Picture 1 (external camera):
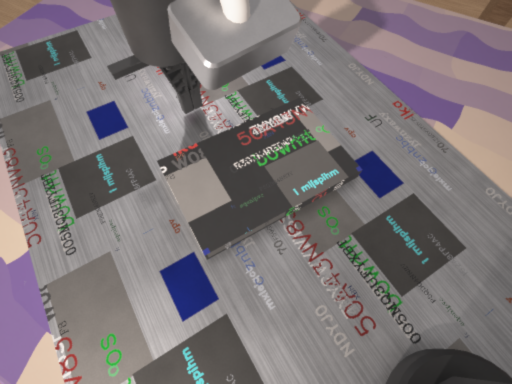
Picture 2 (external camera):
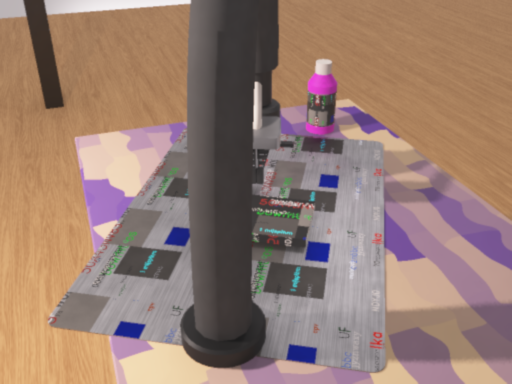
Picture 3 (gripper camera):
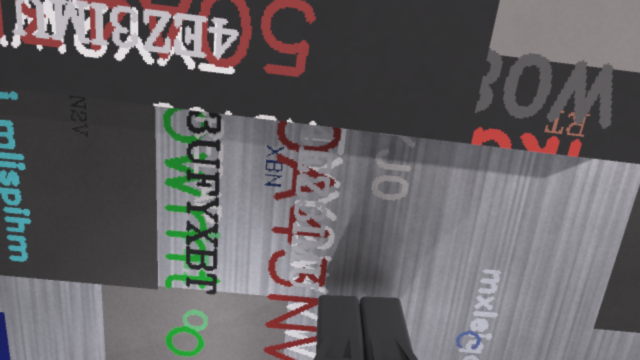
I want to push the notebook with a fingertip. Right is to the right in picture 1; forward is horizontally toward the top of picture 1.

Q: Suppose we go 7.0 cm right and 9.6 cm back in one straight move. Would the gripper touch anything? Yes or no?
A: Yes
